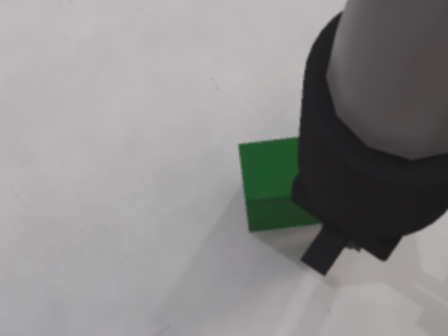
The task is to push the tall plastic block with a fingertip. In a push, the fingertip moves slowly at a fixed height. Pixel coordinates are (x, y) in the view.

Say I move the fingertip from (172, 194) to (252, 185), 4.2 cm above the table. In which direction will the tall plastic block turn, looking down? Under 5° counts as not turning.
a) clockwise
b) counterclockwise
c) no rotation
c
